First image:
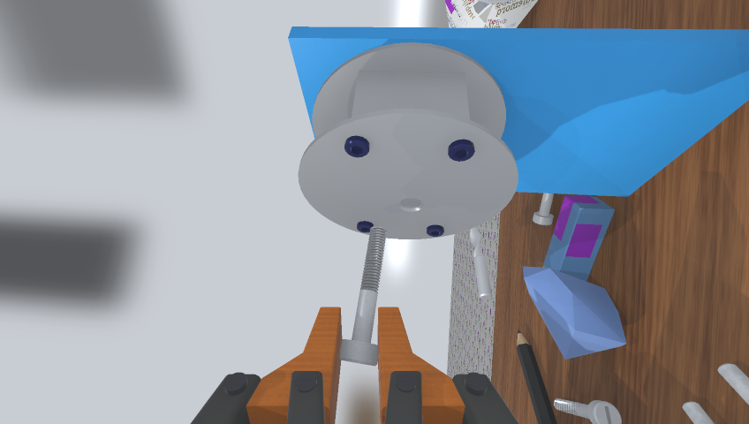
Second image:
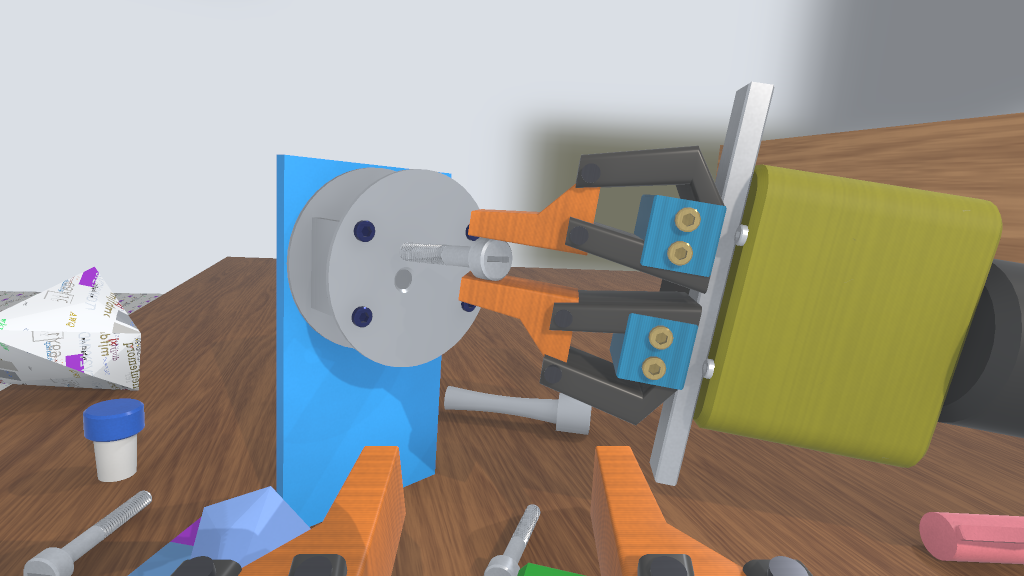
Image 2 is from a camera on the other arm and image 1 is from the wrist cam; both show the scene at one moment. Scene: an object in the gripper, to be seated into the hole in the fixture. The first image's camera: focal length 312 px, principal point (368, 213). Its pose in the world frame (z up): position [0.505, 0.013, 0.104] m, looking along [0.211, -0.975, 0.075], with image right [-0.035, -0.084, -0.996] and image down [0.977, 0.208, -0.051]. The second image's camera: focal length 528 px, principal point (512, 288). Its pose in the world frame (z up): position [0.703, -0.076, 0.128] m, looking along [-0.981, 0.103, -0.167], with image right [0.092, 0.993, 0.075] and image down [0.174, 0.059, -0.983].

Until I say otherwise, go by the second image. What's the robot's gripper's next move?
Swing the object's rear end 4 degrees down in the image and 4 degrees farther from the camera, pivoting on its tip. Shift the object 9 mm down in the image and 8 mm farther from the camera. Then slide it straight in.
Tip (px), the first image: (378, 229)
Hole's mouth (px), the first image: (410, 205)
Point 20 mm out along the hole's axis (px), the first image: (409, 259)
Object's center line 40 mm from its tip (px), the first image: (359, 352)
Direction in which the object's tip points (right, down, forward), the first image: [0.16, -0.88, 0.44]
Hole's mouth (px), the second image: (405, 279)
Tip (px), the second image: (406, 251)
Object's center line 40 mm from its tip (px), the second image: (491, 258)
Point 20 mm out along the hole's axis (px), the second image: (443, 289)
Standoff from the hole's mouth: 7 mm
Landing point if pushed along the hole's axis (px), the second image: (393, 248)
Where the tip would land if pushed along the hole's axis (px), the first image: (380, 211)
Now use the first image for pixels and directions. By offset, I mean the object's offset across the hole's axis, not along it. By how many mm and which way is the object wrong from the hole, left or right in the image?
11 mm left
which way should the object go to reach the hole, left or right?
right
